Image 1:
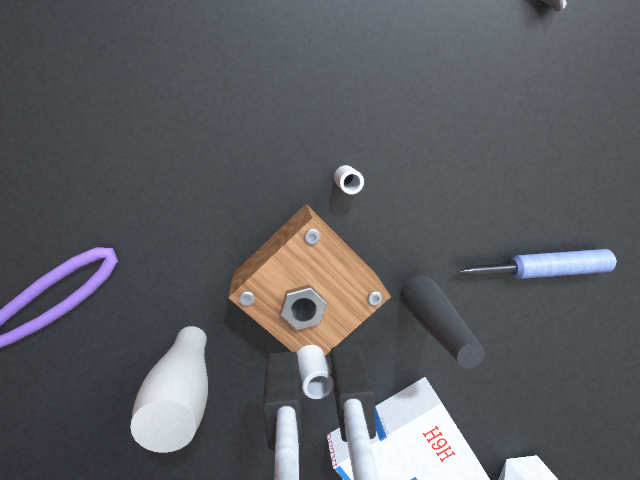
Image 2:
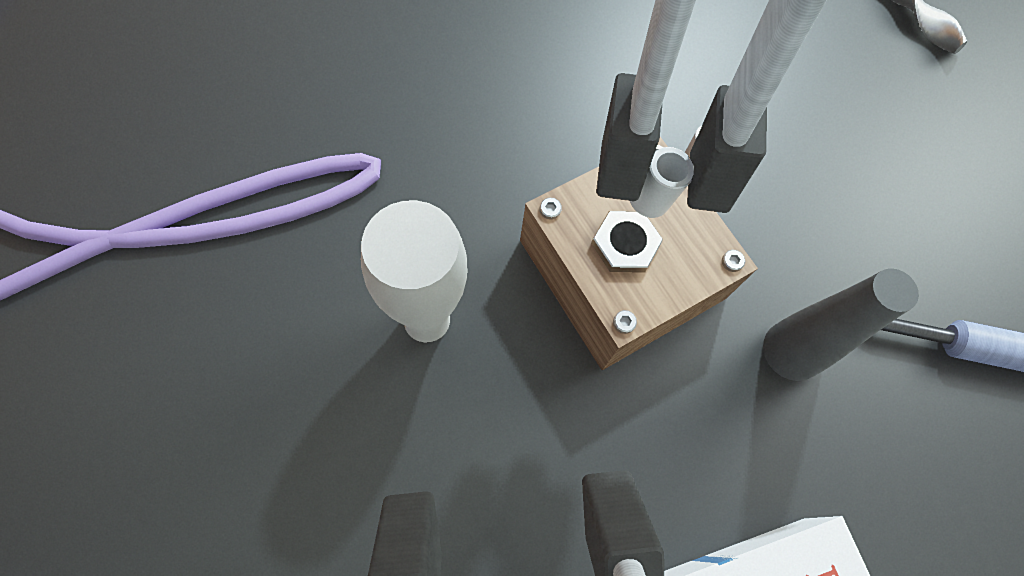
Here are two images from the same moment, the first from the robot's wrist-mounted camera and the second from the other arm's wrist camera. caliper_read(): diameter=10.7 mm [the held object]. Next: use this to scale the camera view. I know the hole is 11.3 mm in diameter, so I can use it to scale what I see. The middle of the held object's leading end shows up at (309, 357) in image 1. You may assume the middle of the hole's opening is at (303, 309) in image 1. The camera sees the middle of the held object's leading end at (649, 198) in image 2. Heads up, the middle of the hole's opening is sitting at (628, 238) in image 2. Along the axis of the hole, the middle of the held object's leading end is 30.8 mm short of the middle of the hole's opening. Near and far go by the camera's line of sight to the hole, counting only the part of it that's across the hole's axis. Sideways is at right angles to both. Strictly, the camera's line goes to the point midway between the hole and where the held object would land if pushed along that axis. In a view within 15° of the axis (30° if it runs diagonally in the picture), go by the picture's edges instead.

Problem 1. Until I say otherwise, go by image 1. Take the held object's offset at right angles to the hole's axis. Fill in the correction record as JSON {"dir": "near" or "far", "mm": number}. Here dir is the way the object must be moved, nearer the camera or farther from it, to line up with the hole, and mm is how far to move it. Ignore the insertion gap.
{"dir": "near", "mm": 3.2}
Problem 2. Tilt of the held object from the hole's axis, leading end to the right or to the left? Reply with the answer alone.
Left
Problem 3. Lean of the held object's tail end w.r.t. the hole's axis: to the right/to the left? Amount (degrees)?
5° right
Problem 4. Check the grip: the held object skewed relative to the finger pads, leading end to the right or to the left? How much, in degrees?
8° left
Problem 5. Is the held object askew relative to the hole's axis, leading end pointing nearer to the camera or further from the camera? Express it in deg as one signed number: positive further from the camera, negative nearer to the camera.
-1
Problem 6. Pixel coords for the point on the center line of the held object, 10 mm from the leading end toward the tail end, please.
(315, 374)
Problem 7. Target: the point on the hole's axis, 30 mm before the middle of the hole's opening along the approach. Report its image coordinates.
(311, 348)
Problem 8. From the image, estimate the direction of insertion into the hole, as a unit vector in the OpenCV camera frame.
[-0.12, -0.29, 0.95]
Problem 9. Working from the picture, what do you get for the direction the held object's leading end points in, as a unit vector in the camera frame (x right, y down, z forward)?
[-0.21, -0.28, 0.94]
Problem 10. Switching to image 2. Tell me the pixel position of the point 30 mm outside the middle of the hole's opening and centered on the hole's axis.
(653, 188)
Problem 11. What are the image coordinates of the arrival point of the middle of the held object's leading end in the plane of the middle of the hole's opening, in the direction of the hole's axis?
(624, 248)
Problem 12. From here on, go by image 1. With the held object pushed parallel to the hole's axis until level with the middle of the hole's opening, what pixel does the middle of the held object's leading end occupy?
(302, 316)
